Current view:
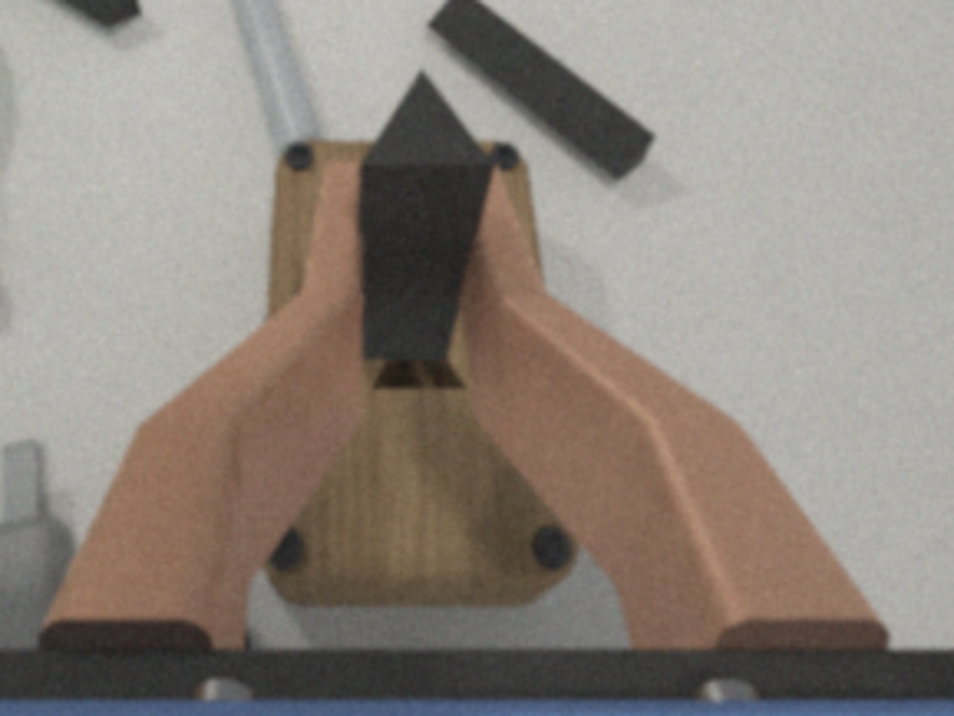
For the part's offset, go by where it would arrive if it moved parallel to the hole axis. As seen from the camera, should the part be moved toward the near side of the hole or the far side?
far
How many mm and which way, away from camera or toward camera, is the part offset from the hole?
5.3 mm toward the camera.
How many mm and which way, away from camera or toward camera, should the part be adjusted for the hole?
5.3 mm away from the camera.
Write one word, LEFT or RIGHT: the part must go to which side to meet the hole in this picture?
RIGHT
